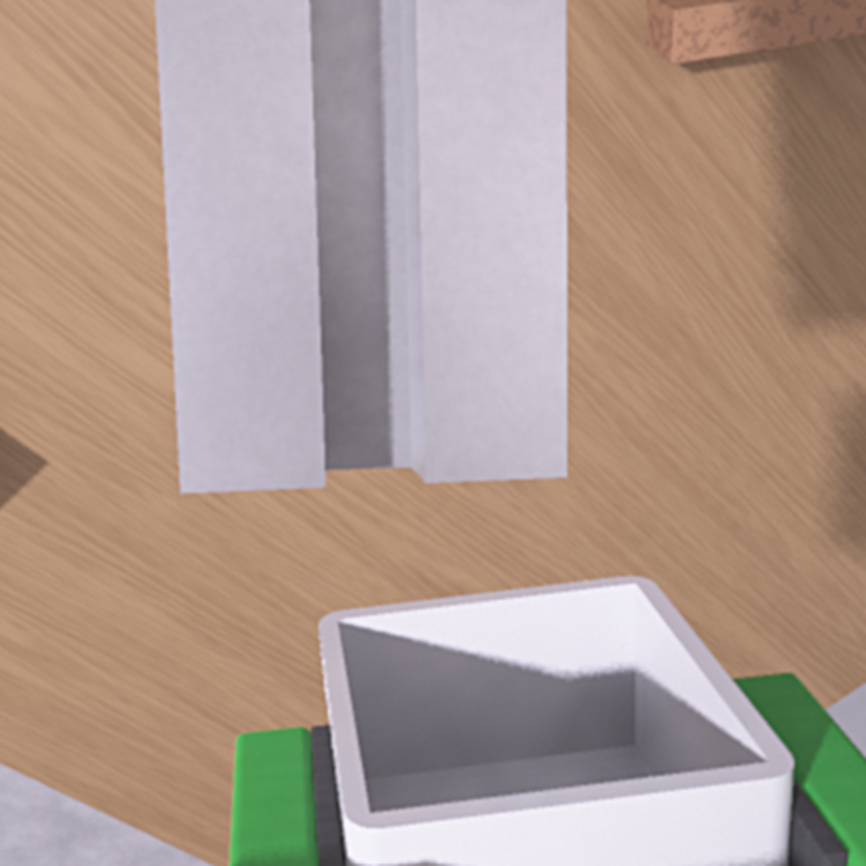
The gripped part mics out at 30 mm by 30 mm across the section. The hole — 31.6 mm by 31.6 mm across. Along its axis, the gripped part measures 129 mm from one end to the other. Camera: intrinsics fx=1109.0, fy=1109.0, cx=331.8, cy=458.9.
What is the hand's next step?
Swing the gripped part's rear end 2.7 degrees left and 12.2 degrees to the near side, pivoting on its leading end. Move the gripped part 1.34 cm right and 0.57 cm to the near side. Then push it straight in.
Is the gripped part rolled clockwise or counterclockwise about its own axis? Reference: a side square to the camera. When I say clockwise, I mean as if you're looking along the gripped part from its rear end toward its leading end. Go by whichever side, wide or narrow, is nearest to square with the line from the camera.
Counterclockwise
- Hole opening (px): x=522, y=681
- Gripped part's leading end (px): x=359, y=458
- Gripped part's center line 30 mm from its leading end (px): x=349, y=116
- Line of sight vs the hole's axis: 58.2 degrees
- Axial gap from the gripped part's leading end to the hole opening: 2.06 cm
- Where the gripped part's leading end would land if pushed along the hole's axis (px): x=377, y=656
